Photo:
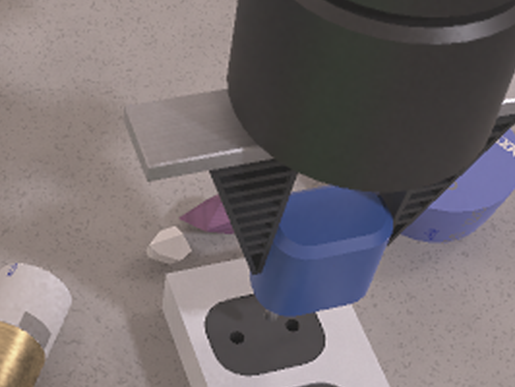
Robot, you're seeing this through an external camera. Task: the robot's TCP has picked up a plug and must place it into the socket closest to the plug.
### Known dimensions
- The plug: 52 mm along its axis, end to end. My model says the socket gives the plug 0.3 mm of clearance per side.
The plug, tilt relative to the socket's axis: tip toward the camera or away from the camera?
away
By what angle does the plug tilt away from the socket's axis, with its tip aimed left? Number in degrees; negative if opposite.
2
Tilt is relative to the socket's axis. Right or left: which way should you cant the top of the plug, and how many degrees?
Left, 2 degrees
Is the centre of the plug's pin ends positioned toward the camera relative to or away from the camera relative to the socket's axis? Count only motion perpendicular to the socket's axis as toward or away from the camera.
away
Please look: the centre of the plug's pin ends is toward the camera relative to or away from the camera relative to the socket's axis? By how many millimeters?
3.9 mm away
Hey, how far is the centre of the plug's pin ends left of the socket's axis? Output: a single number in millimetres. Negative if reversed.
-8.9
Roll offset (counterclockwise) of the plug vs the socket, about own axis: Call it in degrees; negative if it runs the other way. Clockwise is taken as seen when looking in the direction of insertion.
0
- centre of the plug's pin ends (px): [298, 310]
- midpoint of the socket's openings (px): [265, 331]
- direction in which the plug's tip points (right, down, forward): [-0.11, 0.55, 0.83]
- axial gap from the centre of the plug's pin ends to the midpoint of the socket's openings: 9.8 mm
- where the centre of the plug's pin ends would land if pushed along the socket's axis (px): [294, 328]
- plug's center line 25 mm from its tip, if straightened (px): [311, 263]
